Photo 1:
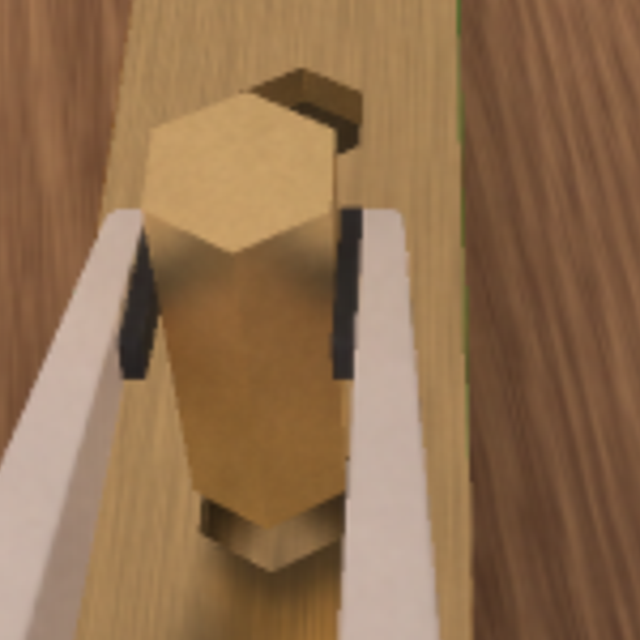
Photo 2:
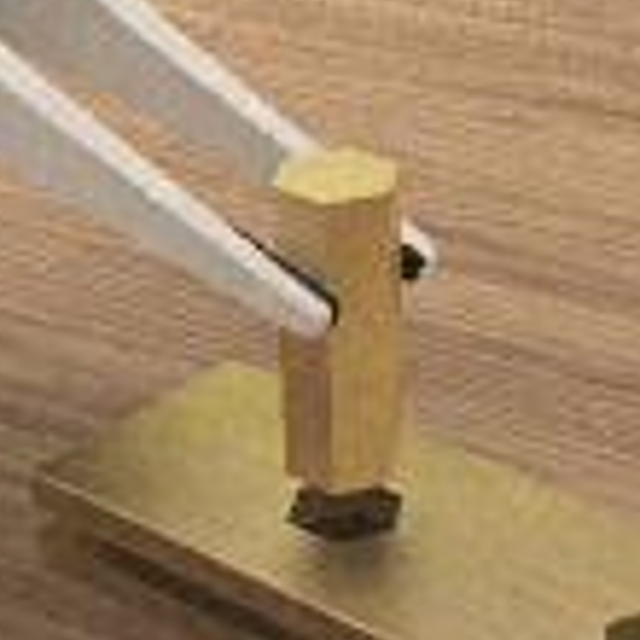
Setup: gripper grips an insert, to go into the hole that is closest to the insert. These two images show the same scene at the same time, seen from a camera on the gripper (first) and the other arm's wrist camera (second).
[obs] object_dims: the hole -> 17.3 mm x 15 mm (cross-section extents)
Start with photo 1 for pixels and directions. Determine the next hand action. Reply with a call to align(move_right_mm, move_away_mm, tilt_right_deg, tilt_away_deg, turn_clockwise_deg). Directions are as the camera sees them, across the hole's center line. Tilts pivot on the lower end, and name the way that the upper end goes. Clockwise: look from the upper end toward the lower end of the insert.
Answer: align(0.0, -0.1, 0, 0, 0)
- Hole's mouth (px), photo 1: (276, 495)
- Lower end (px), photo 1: (271, 452)
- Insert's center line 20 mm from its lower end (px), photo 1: (258, 332)
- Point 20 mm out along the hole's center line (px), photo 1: (263, 383)
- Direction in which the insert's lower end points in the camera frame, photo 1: [-0.01, 0.64, 0.77]
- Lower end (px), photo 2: (345, 461)
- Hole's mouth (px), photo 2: (345, 508)
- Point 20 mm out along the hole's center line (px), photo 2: (342, 383)
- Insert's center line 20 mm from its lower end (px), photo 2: (341, 331)
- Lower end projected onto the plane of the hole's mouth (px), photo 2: (346, 509)
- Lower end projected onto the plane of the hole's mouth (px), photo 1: (276, 493)
